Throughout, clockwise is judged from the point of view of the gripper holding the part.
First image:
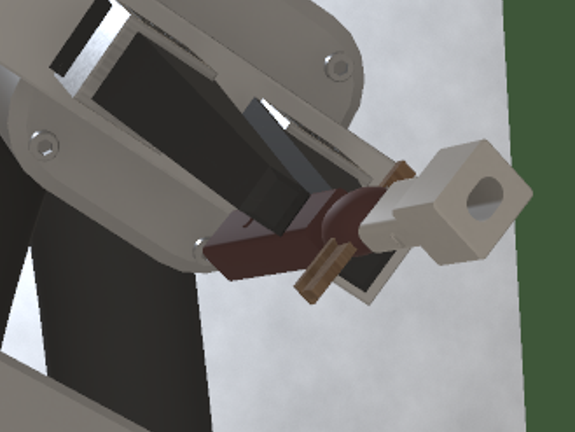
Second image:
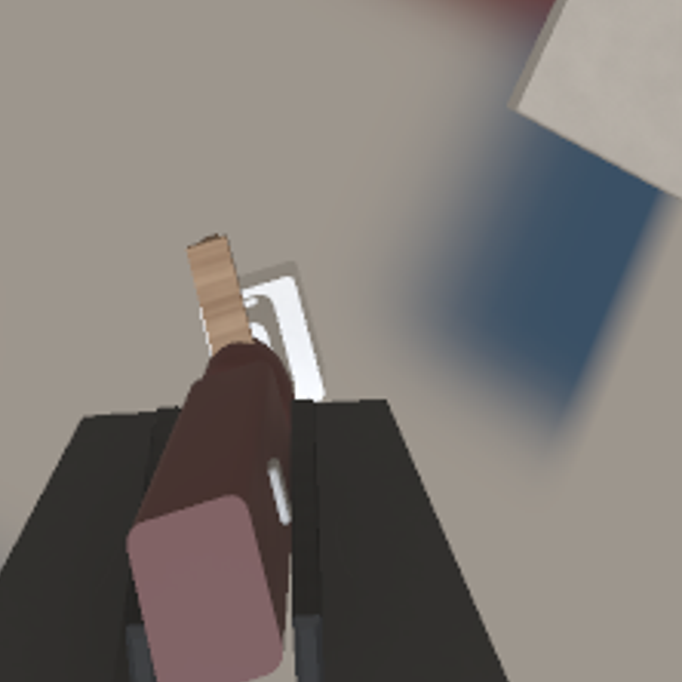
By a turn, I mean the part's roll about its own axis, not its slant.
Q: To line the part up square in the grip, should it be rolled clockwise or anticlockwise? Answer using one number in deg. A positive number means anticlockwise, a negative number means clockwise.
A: -13
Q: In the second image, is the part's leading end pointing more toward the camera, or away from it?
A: away
